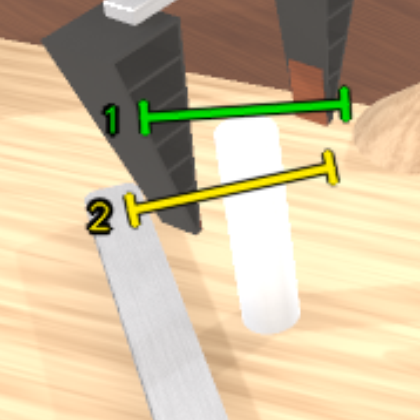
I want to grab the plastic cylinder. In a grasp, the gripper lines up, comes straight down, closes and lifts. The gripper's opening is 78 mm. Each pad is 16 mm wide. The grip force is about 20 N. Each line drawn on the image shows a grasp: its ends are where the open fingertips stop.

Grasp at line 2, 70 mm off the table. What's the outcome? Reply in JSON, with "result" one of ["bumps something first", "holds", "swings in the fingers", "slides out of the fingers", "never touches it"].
{"result": "holds"}
